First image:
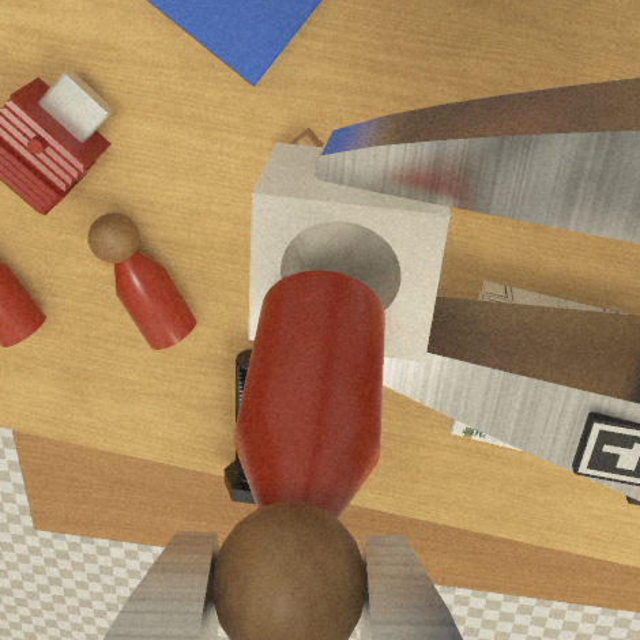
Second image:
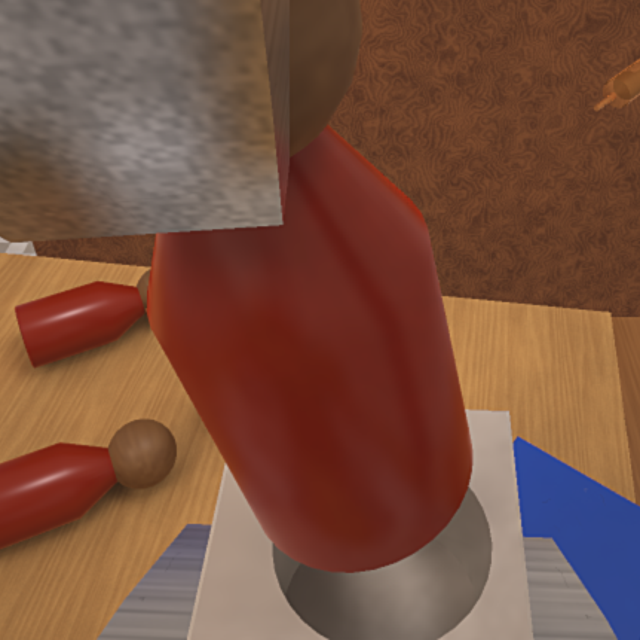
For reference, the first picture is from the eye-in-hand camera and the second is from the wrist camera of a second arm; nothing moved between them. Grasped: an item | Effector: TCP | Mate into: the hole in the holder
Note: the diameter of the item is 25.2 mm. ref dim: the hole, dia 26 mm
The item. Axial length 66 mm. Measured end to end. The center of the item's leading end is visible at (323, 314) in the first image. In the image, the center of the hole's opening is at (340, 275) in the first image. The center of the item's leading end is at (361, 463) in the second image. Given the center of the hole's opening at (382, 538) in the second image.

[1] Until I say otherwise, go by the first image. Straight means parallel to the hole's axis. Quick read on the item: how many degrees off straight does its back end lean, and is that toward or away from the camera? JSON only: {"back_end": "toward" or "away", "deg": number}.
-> {"back_end": "away", "deg": 11}
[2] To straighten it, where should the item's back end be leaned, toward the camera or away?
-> It should be leaned toward the camera.
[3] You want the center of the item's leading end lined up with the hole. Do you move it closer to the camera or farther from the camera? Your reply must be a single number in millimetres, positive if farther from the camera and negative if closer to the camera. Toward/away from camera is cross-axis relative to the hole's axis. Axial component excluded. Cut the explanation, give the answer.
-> -3
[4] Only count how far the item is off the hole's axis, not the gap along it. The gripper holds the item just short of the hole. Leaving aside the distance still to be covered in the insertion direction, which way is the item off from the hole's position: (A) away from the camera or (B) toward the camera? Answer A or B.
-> A
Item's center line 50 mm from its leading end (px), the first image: (293, 550)
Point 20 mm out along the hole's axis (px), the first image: (330, 328)
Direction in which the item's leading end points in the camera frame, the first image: [0.10, -0.65, 0.75]
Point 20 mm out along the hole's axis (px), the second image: (384, 434)
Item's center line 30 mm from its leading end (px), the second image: (291, 274)
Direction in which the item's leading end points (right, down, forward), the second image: [0.19, 0.75, 0.63]
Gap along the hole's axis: 12 mm
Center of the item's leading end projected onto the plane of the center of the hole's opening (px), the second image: (361, 521)
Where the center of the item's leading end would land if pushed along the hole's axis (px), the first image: (329, 284)
